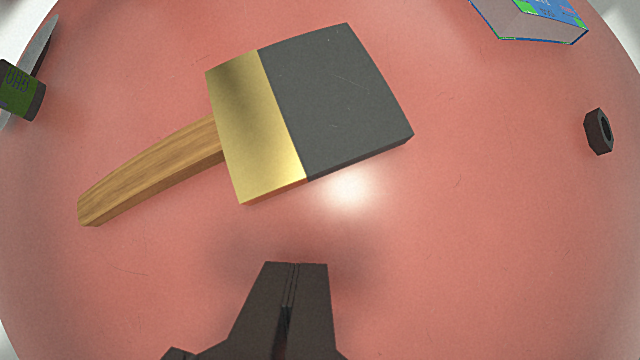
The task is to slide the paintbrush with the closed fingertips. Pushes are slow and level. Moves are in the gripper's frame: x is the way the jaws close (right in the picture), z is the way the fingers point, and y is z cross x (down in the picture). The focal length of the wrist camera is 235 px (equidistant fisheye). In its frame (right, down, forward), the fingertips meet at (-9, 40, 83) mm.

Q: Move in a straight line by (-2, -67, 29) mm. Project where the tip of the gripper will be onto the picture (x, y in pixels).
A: (296, 102)

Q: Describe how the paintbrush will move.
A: It slides, and turns counterclockwise by about 25° (seen from above).
